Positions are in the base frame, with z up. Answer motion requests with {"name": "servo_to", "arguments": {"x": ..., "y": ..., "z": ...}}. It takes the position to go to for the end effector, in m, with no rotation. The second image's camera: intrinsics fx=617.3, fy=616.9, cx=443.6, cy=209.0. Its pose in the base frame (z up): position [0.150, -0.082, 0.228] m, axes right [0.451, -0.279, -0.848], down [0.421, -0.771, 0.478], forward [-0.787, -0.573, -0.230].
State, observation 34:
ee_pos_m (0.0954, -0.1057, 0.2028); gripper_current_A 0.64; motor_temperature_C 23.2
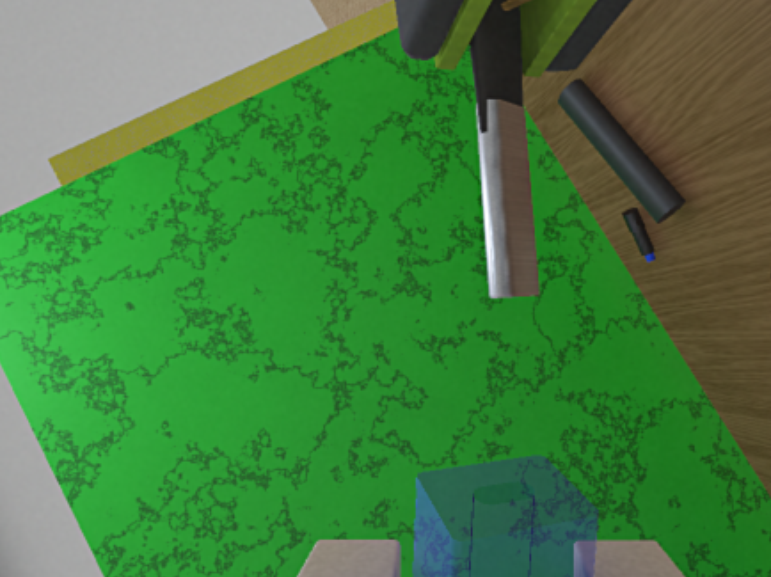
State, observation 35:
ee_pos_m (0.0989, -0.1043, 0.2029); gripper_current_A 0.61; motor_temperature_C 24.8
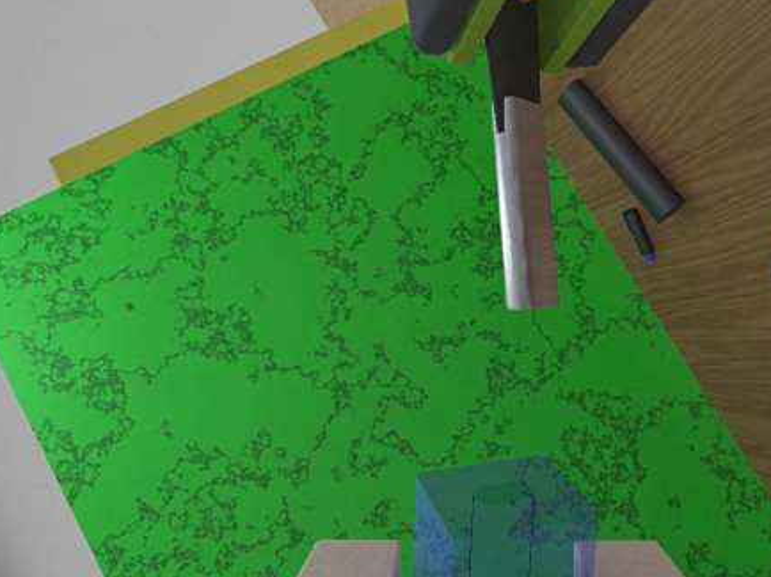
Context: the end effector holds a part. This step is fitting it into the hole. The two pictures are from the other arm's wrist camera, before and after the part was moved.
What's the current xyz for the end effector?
(0.0989, -0.1043, 0.2029)

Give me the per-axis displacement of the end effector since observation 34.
(0.0035, 0.0014, 0.0001)
